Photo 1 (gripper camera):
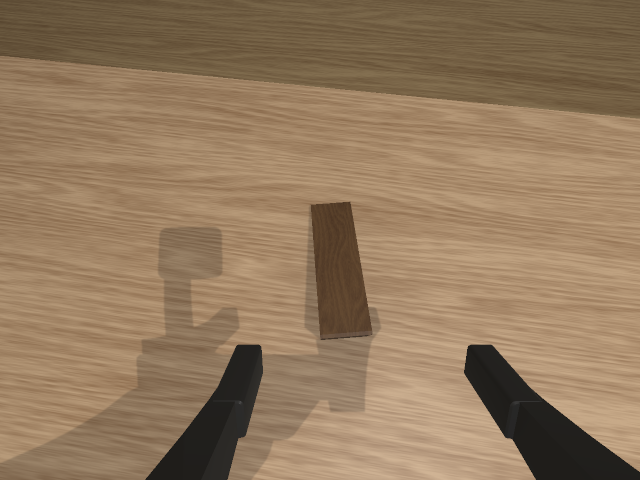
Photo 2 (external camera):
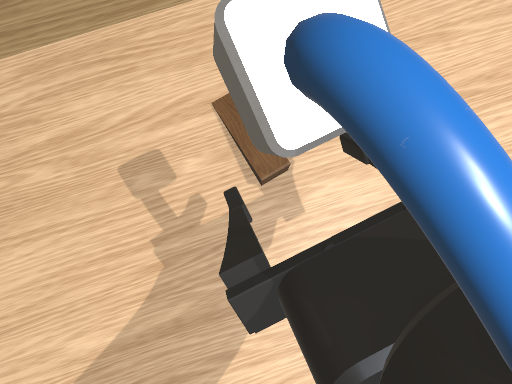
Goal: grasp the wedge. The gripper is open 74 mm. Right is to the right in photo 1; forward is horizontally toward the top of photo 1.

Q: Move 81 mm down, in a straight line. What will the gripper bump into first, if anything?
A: The table
